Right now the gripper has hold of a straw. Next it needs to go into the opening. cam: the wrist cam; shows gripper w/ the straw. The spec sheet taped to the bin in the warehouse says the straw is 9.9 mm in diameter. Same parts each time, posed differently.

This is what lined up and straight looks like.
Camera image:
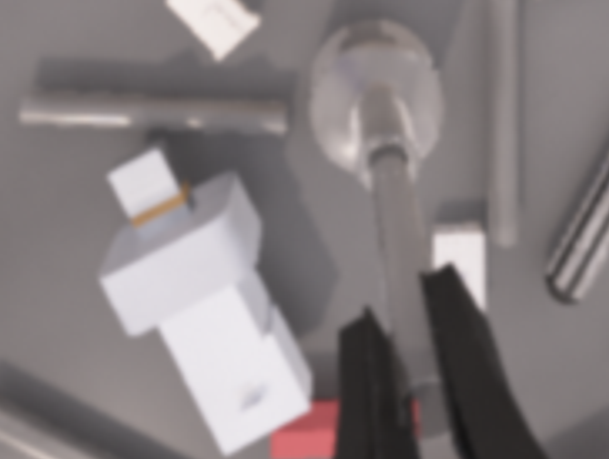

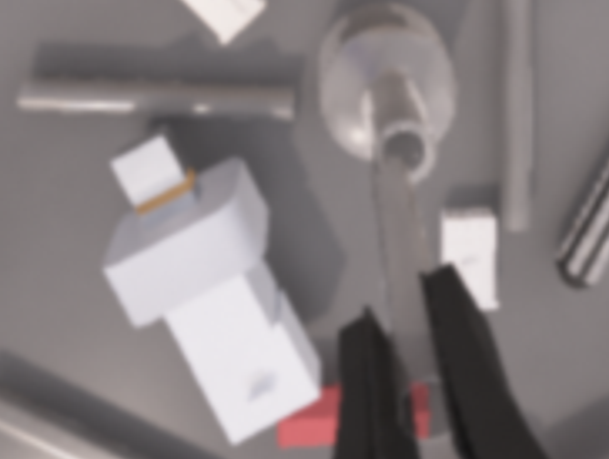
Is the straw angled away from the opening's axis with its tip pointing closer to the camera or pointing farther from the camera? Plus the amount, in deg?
2° farther
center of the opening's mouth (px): (403, 152)

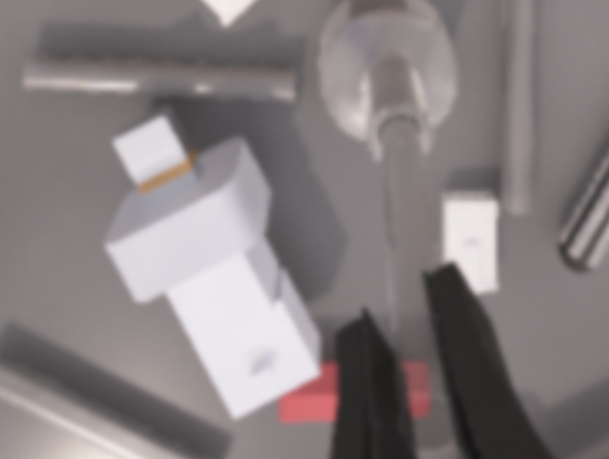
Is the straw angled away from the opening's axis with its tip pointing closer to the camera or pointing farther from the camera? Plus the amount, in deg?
6° closer
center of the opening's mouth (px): (399, 135)

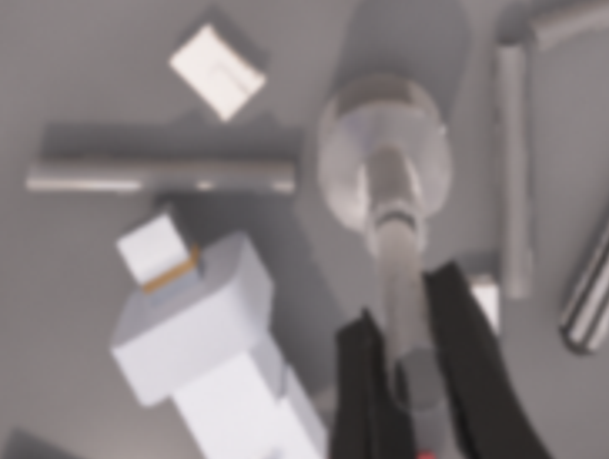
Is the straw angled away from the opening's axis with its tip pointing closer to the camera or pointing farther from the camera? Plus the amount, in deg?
14° farther
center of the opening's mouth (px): (396, 232)
